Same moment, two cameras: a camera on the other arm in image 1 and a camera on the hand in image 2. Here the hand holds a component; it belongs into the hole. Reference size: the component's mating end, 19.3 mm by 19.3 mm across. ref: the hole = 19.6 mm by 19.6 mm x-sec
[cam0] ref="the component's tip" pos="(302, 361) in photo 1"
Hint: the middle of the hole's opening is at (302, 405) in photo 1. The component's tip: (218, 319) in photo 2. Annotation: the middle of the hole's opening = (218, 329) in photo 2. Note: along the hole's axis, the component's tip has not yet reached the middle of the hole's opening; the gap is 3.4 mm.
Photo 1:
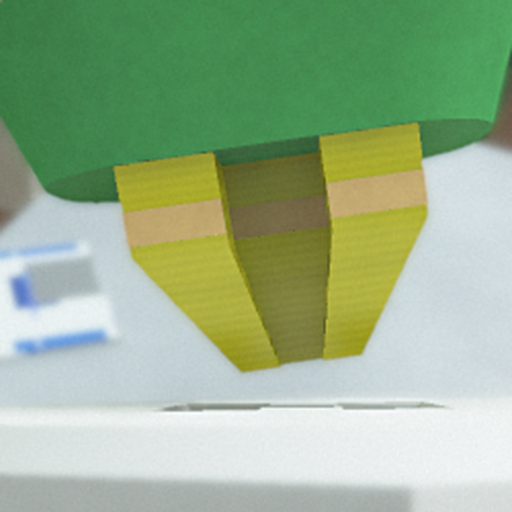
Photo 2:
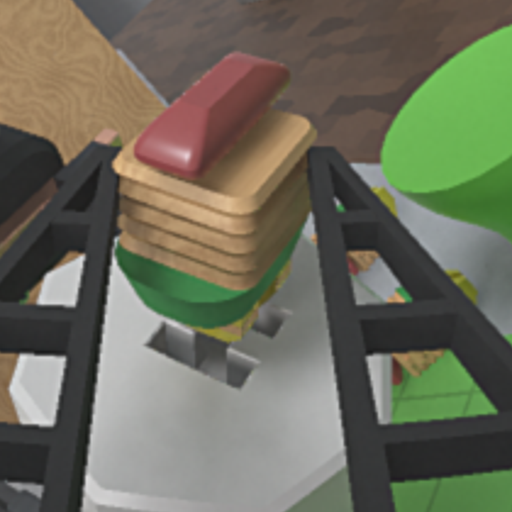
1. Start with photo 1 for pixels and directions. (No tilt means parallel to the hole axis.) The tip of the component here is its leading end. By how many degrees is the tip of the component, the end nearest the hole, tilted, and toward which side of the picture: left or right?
8.0° to the right

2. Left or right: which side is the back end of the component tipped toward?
Left

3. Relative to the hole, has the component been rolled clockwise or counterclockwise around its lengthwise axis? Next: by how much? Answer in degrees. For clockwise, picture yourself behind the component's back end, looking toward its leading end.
0.0°

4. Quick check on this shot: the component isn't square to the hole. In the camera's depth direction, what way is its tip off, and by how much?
Away from the camera, 4.4°

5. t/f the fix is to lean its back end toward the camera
false

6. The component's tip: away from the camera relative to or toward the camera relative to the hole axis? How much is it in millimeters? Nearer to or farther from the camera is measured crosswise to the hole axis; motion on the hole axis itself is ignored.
0 mm

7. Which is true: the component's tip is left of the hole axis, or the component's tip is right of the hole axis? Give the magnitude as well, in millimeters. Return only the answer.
0 mm

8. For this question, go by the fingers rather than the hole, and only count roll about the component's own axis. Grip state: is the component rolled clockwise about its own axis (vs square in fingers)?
yes
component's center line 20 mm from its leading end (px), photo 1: (258, 81)
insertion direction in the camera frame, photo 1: [0.01, 0.99, 0.12]
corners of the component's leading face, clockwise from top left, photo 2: (209, 297), (250, 313), (228, 342), (186, 326)
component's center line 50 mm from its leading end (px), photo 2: (217, 94)
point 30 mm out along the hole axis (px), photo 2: (218, 228)
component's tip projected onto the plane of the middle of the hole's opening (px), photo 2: (218, 329)
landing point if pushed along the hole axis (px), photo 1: (302, 405)

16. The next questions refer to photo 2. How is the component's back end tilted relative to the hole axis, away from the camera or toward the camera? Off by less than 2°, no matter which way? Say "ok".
away

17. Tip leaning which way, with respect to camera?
Toward the camera.
